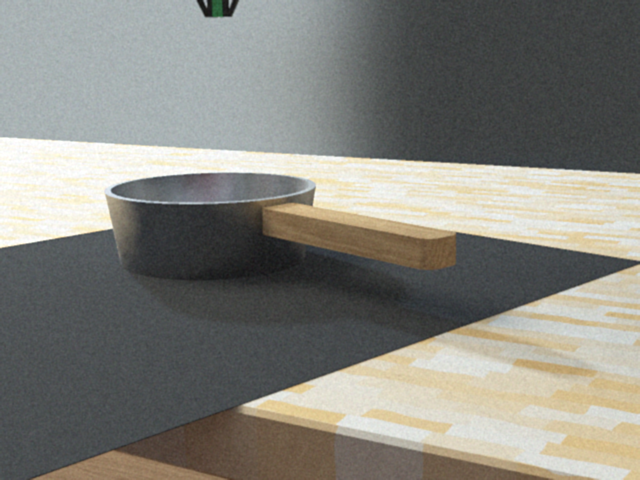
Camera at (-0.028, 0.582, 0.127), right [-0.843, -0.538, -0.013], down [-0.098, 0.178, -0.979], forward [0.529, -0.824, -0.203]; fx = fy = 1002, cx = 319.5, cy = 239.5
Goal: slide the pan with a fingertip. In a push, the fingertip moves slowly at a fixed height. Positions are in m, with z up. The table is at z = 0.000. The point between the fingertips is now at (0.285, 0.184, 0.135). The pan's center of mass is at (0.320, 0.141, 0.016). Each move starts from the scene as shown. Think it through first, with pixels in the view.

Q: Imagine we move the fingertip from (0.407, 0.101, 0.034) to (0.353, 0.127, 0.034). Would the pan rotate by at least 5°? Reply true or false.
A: Center of mass: (223, 234)
Path: (153, 182) to (193, 194)
Looking along the push, its line passes 0.002 m right of the center of mass.
That leaves almost no lever to turn it.
Answer: false

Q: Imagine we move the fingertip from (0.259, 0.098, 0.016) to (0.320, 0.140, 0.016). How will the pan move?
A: Center of mass: (223, 234)
Path: (354, 231) to (225, 234)
Looking along the push, its line passes 0.001 m right of the center of mass.
That leaves almost no lever to turn it.
Answer: It slides along with almost no turn.

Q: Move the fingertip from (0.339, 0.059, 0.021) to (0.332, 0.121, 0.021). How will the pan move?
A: Center of mass: (223, 234)
Path: (278, 201) to (227, 217)
Looking along the push, its line passes 0.010 m right of the center of mass.
Pushing on the right turns it counterclockwise.
Answer: It slides, and turns counterclockwise by about 15° (seen from above).

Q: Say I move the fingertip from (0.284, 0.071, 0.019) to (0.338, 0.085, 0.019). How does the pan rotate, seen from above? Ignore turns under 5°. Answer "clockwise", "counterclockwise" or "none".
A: Center of mass: (223, 234)
Path: (342, 214) to (257, 210)
Looking along the push, its line passes 0.059 m right of the center of mass.
Pushing on the right turns it counterclockwise.
Answer: counterclockwise

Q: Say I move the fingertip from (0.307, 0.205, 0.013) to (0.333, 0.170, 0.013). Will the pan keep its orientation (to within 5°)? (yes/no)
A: Center of mass: (223, 234)
Path: (166, 263) to (173, 246)
Looking along the push, its line passes 0.027 m left of the center of mass.
Pushing on the left turns it clockwise.
Answer: no

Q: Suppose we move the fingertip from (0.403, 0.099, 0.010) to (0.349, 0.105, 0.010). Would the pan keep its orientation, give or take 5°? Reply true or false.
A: Center of mass: (223, 234)
Path: (162, 219) to (222, 228)
Looking along the push, its line passes 0.033 m left of the center of mass.
Pushing on the left turns it clockwise.
Answer: false
